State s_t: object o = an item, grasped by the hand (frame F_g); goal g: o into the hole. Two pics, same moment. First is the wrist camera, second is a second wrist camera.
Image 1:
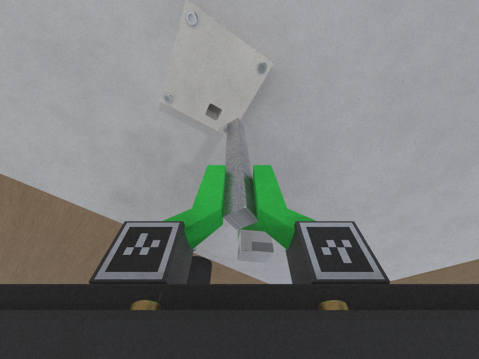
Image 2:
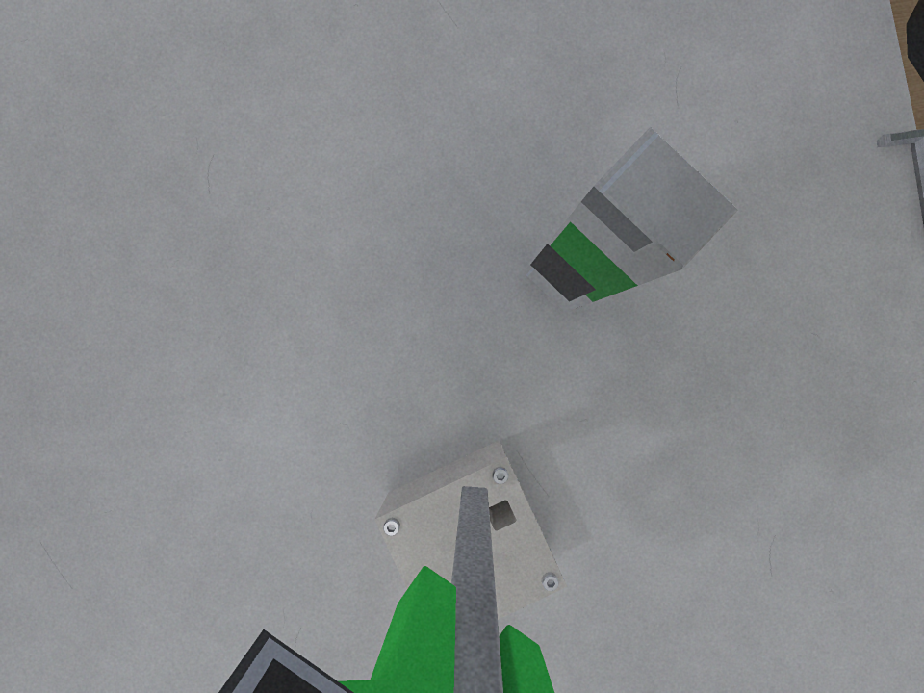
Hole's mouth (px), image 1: (213, 112)
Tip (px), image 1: (235, 126)
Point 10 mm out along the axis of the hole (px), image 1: (211, 117)
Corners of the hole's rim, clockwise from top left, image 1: (210, 102), (222, 109), (216, 121), (204, 114)
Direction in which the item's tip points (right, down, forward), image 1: [-0.04, -0.63, 0.78]
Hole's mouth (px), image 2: (500, 515)
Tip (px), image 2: (474, 499)
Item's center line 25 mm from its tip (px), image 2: (473, 537)
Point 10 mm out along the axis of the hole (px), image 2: (504, 528)
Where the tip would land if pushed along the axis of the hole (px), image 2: (472, 482)
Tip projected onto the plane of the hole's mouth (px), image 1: (236, 117)

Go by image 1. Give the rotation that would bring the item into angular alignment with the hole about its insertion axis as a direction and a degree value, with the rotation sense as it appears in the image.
anticlockwise 28 deg

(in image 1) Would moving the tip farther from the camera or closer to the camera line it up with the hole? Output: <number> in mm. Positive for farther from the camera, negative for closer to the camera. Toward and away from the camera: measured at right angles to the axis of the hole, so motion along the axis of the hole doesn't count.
-0.4

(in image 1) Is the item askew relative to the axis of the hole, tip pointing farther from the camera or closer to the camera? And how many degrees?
2° farther

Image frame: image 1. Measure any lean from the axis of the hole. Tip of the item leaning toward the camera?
No

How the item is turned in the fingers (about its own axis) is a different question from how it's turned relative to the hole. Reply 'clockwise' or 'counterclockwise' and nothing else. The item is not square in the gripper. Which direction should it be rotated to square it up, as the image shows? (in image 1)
clockwise

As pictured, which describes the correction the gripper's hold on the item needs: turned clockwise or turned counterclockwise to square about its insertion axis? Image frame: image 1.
It needs to be turned clockwise.

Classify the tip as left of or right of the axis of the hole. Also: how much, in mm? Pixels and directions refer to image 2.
9.3 mm left

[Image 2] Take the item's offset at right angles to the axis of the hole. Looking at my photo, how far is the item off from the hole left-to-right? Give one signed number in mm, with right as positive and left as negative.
-9.3 mm
